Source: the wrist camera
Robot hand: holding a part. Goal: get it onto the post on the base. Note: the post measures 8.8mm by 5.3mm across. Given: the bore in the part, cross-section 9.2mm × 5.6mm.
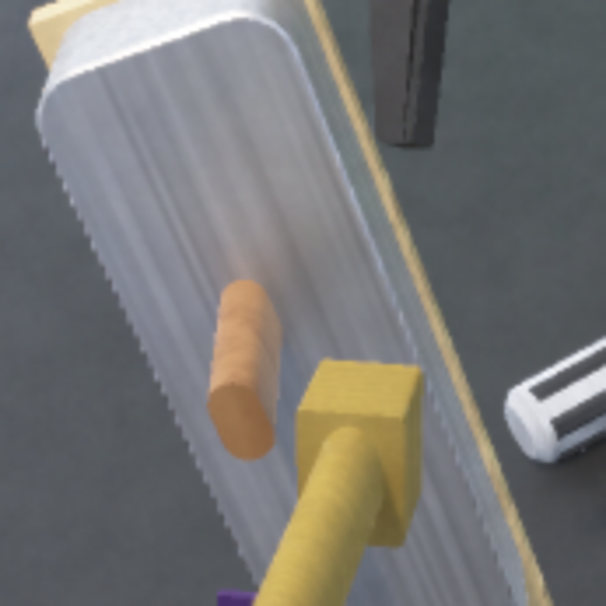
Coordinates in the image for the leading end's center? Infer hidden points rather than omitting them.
[372, 426]

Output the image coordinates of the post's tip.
[241, 422]

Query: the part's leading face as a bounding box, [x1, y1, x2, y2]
[319, 357, 423, 492]

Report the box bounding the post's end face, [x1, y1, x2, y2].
[207, 383, 274, 460]

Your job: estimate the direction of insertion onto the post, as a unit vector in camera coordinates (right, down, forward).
[-0.04, -0.58, 0.81]

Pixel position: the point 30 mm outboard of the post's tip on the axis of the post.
[225, 583]

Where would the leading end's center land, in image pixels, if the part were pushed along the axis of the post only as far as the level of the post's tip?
[372, 417]

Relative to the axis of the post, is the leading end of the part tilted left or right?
Right

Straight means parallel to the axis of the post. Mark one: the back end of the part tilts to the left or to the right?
left

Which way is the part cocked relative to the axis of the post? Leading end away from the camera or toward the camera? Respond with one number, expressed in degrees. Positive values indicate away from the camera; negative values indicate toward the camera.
1

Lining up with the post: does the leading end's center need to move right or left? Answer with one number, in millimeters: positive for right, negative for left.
-12.8

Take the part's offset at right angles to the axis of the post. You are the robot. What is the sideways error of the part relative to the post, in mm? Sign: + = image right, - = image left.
+12.8 mm

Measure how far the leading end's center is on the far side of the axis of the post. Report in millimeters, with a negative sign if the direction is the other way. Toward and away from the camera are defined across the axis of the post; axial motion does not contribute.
-1.3

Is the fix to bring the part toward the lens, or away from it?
Away from the lens, 1.3 mm.

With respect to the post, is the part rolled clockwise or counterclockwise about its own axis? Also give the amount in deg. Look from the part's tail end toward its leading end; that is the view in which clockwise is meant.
Clockwise, 20°

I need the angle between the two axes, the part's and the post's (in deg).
11°
